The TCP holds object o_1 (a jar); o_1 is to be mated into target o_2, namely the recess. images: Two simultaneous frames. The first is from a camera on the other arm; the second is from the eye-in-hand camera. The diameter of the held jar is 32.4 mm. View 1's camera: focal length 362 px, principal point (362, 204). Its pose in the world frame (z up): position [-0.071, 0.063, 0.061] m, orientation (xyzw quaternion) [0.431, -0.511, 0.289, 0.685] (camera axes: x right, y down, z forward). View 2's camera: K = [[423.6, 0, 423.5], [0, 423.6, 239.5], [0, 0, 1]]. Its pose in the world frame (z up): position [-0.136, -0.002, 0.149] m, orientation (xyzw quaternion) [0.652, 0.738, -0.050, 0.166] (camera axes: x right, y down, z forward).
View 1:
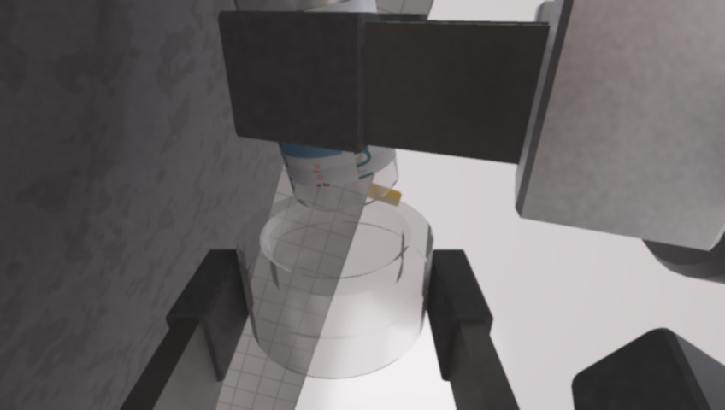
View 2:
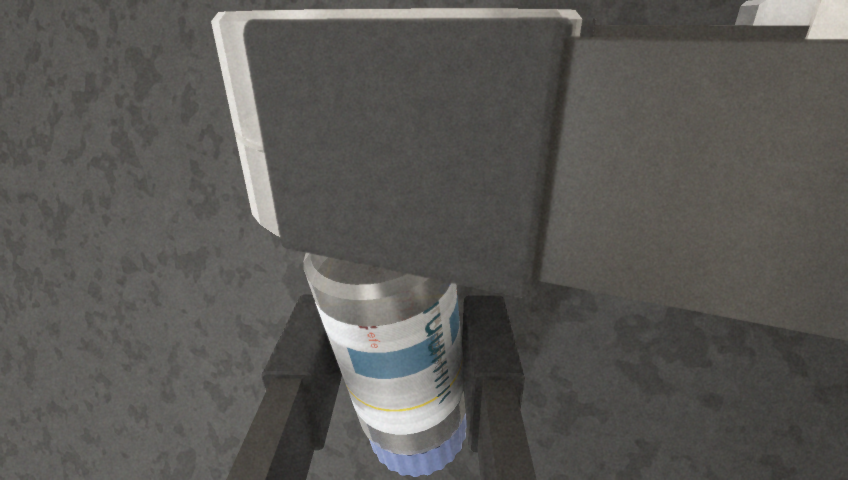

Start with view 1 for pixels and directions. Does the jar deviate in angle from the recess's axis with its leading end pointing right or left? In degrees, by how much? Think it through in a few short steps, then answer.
Leading end at (347, 186)
30 mm back along its center line: (325, 88)
If it were straight, that would be at (345, 85)
The difference has a component of 19.9 px left
At about 3.74 px/mm, that's 19.9 / 3.74 = 5.3 mm
Its rear end leans asin(5.3 / 30) = 10° that way, so its leading end points right
Answer: 10° right

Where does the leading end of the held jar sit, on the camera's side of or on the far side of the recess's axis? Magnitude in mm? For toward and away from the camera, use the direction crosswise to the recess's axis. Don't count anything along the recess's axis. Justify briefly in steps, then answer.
View 1: leading end at (347, 186), recess at (336, 230)
View 2: leading end at (375, 240), recess at (404, 184)
Let g be the gap along the axis, d the offset away from view 1's camera, and s the offset to the right in view 1
s ≈ 3.8 mm
In view 1 it looks 13.2 mm out along the axis: 0.85 g + 0.52 d - 0.01 s = 13.2
In view 2 it looks -6.5 mm across the axis (right is positive): -0.88 d - 0.47 s = -6.5
Solving: g = 12.3 mm, d = 5.4 mm
Answer: 5.4 mm to the far side

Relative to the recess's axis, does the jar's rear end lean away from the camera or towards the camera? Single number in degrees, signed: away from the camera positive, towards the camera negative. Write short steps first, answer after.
Leading end at (347, 186)
30 mm back along its center line: (325, 88)
If it were straight, that would be at (345, 85)
The difference has a component of 0.7 px towards the camera
At about 0.65 px/mm, that's 0.7 / 0.65 = 1.1 mm
Its rear end leans asin(1.1 / 30) = 2° that way, so its leading end points away from the camera
Answer: -2
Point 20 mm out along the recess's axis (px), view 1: (334, 170)
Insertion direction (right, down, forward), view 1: [0.00, 0.89, 0.46]
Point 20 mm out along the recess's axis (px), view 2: (407, 268)
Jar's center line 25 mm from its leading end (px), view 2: (394, 320)
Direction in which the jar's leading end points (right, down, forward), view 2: [-0.12, -0.80, -0.58]
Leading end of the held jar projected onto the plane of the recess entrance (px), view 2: (372, 186)
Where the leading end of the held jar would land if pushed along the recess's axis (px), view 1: (348, 221)

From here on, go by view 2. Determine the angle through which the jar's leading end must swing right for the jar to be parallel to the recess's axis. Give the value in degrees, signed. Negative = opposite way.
7

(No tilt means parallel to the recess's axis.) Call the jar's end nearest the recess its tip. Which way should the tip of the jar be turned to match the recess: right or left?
Right
